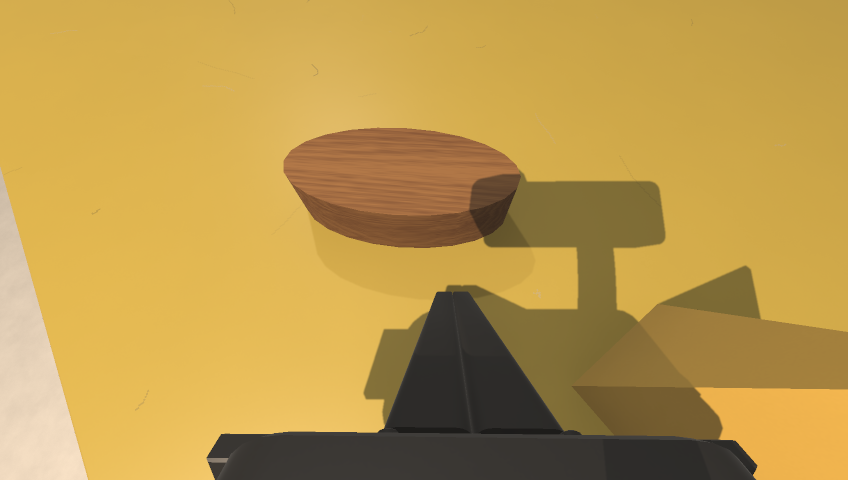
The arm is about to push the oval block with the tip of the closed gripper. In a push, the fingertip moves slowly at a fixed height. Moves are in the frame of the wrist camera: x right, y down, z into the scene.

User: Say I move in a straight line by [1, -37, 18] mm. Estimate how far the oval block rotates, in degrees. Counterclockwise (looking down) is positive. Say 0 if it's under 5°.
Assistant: 14

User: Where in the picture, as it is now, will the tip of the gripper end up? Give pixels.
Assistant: [450, 210]

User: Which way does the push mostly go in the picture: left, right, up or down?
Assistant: up

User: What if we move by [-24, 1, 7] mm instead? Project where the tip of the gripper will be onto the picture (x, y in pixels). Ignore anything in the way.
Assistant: [396, 296]

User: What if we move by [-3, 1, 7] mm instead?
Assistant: [444, 295]

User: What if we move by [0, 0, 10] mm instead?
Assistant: [450, 292]
